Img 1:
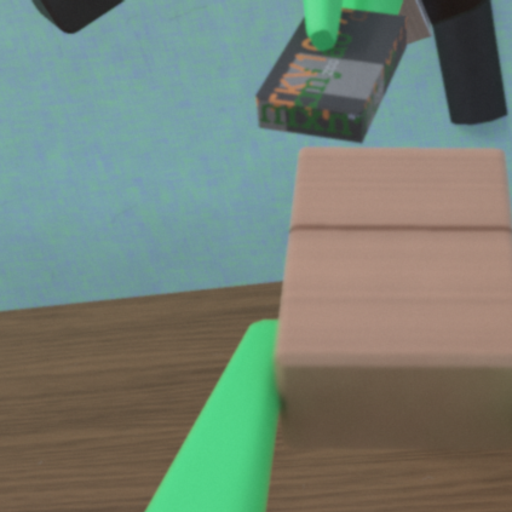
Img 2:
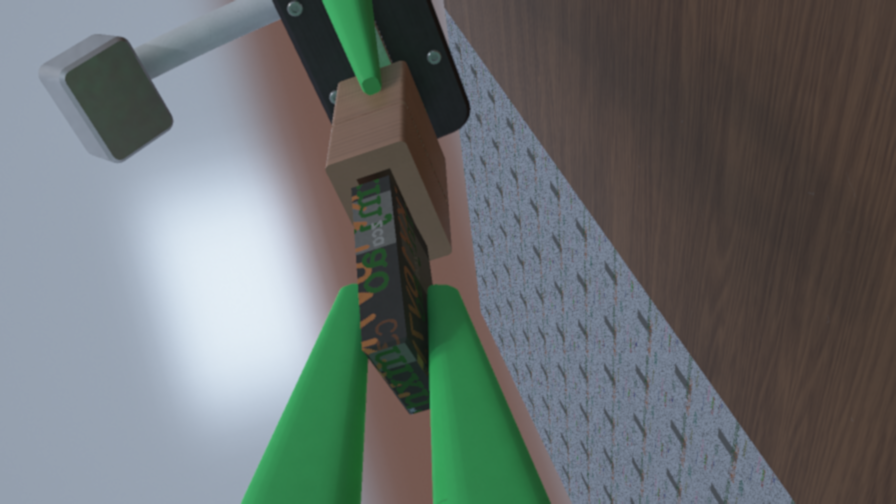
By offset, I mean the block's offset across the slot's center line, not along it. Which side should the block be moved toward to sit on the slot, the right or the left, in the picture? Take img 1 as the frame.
right
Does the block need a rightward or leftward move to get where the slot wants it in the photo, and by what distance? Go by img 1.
Rightward, 17.1 mm
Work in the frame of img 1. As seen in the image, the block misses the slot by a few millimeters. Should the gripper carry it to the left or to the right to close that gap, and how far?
To the right, 17.1 mm
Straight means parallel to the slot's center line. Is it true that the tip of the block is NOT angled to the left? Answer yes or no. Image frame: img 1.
no
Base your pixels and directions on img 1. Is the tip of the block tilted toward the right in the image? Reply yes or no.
no
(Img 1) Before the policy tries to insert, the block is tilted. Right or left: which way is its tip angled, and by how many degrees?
Left, 13.4 degrees
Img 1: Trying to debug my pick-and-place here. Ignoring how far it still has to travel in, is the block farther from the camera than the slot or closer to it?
Farther
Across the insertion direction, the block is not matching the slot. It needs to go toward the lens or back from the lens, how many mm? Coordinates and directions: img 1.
Toward the lens, 8.8 mm.
